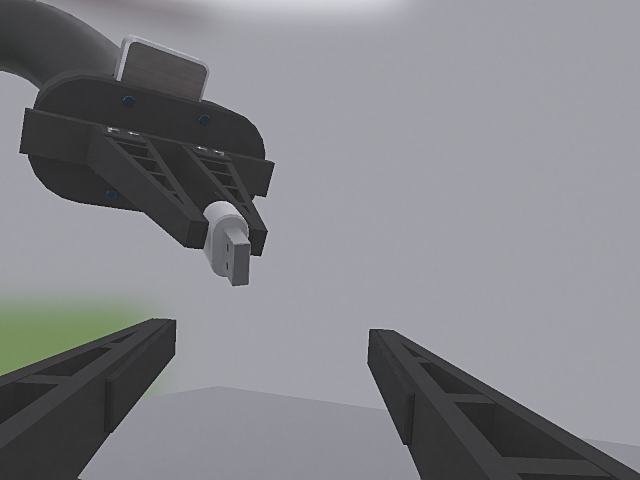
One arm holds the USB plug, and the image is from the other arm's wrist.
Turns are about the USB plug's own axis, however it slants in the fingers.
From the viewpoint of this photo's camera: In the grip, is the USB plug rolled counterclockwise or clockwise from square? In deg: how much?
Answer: Counterclockwise, 12.5°
